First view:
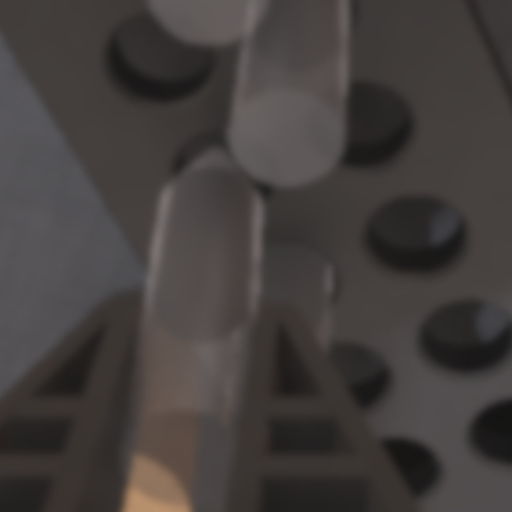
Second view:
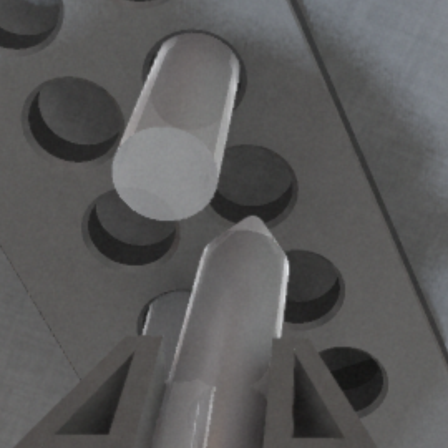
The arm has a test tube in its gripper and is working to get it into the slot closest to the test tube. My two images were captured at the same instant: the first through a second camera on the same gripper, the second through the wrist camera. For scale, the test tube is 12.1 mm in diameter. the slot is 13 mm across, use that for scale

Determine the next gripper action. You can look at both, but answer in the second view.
Tilt the test tube's back end 2° to the right, pivoting on its tip. Shift the test tube 1 mm to the left and 4 mm nearer to the camera. Then push it straight in.
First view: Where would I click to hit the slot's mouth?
(226, 177)
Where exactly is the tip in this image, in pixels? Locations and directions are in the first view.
(216, 158)
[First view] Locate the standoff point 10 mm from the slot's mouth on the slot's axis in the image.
(218, 224)
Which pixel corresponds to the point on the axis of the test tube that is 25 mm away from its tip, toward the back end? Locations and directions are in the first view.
(203, 283)
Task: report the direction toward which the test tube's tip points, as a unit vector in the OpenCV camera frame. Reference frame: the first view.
[-0.04, -0.40, 0.92]
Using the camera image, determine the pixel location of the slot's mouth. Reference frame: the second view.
(248, 189)
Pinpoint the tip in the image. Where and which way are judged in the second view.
(252, 224)
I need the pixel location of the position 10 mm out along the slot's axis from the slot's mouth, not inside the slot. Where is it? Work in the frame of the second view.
(243, 225)
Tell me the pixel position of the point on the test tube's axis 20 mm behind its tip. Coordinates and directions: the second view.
(236, 309)
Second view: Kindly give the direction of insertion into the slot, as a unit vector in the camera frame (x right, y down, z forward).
[-0.01, -0.36, 0.93]
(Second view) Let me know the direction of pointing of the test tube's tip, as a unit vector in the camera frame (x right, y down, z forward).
[0.03, -0.38, 0.93]
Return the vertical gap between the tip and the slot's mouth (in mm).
2
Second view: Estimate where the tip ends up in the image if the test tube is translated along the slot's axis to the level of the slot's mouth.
(253, 216)
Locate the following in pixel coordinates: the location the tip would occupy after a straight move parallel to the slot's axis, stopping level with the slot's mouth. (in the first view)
(218, 148)
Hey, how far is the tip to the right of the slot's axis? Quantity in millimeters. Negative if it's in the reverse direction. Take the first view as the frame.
-2
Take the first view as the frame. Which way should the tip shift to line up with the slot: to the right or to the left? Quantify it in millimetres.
2 mm right
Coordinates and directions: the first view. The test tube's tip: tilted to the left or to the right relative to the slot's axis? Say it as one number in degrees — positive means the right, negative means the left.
-2
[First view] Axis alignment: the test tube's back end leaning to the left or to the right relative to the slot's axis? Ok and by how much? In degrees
2° right
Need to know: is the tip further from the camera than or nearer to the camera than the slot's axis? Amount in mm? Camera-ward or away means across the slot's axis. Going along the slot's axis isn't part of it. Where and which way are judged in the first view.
4 mm nearer
